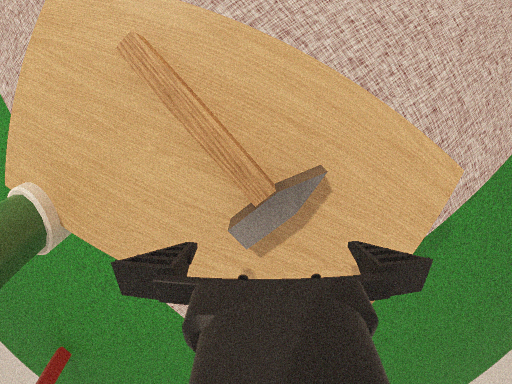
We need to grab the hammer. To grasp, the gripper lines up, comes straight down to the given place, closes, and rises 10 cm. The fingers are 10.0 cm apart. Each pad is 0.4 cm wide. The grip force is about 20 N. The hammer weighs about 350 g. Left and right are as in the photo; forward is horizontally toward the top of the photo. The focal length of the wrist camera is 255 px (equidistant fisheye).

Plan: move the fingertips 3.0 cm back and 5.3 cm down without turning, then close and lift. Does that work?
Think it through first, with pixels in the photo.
Open fingertips: (213, 242) and (325, 242)
Their height above the table: 1.3 cm
Way in: clear.
The fingers overlap it by 1.1 cm from their tips.
They only catch its edge, so the first finger pushes it aside.
Answer: No
